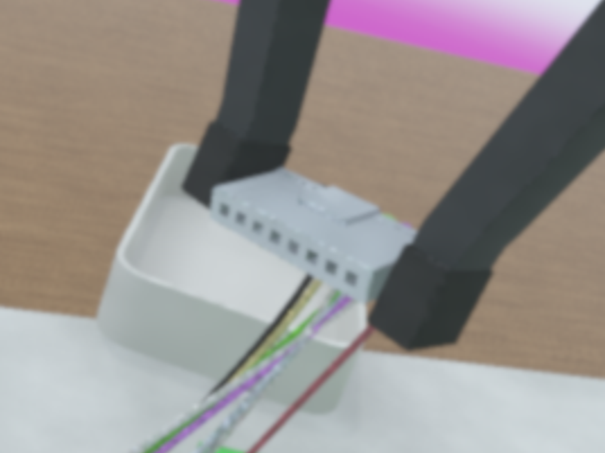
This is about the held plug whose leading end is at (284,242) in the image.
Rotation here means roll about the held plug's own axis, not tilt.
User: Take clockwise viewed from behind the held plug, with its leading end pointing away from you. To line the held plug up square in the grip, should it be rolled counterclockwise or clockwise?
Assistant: counterclockwise

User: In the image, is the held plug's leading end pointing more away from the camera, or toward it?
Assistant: toward

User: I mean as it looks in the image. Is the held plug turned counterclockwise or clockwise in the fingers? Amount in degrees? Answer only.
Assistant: counterclockwise, 7 deg

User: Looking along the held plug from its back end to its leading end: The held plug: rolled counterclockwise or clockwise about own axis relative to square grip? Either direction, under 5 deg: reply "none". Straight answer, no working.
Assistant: clockwise
